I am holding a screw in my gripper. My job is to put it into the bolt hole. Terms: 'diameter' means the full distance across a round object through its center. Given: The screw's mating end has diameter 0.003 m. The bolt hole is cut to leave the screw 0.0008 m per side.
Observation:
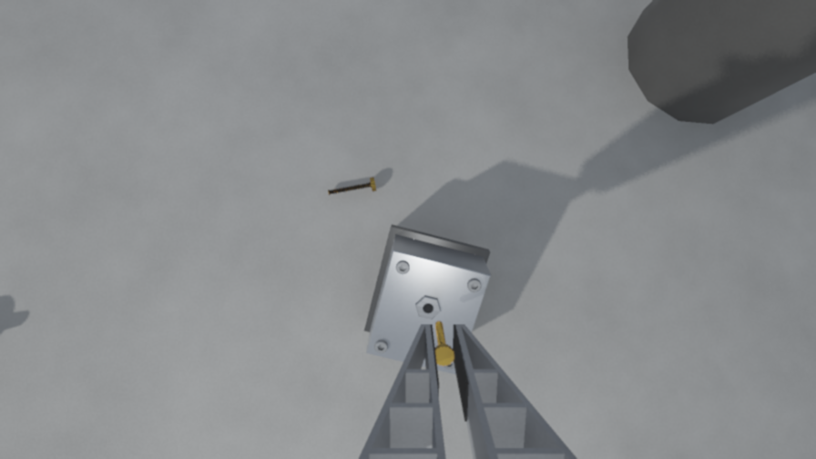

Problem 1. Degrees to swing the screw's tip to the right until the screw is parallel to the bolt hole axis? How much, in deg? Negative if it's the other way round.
1.0

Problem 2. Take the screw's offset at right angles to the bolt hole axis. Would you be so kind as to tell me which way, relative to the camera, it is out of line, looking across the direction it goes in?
Away from the camera

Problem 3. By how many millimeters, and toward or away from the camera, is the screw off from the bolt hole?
1.5 mm away from the camera.

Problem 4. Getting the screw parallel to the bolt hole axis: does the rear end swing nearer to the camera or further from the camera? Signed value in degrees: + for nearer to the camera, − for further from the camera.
-0.9
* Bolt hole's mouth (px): [428, 308]
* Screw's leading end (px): [438, 324]
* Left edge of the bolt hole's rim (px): [422, 308]
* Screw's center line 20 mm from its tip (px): [442, 351]
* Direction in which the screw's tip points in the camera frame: [0.00, -0.25, 0.97]
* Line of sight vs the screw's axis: 26.6 degrees

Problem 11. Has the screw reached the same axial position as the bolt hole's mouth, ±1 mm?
No
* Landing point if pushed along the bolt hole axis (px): [437, 311]
